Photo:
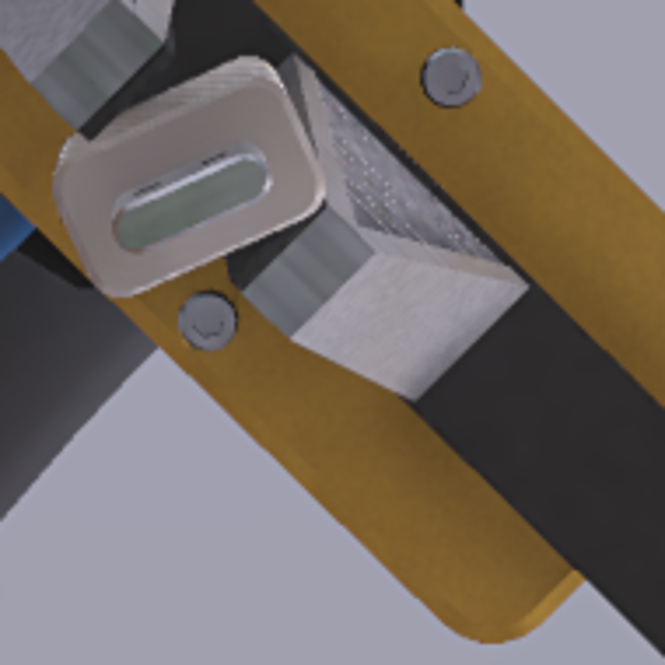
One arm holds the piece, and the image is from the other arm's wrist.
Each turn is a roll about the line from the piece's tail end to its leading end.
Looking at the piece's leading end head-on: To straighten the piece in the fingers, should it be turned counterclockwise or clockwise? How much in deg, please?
counterclockwise, 21°

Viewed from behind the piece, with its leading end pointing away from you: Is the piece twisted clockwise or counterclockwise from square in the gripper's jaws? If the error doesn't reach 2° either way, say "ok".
counterclockwise

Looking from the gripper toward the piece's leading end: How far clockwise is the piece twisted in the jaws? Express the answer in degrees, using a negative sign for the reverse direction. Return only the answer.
-21
